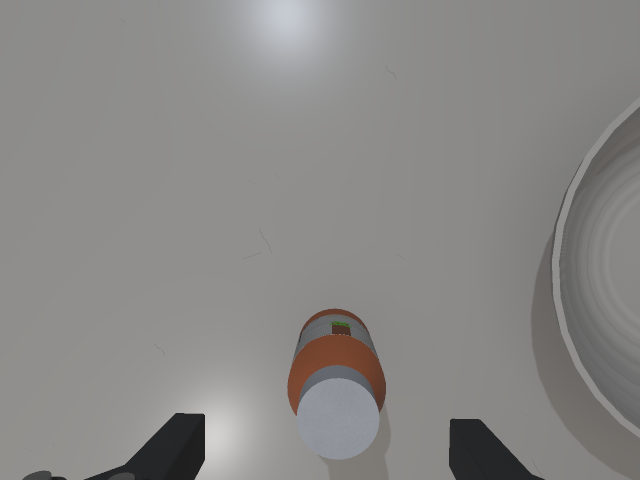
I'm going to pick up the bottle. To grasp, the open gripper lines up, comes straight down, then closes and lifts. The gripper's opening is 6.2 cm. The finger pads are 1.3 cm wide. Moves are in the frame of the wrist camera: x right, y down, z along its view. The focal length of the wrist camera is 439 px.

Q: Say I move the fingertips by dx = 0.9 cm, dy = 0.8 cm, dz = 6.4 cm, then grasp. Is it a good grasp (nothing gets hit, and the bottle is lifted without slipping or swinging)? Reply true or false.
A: true

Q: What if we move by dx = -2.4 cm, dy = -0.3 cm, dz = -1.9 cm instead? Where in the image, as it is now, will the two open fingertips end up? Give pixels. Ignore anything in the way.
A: (69, 462) and (361, 469)

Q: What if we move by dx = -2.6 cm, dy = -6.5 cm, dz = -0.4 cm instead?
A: (96, 180) and (348, 183)

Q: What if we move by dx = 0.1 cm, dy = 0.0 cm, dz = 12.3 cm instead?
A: (267, 334) and (383, 336)
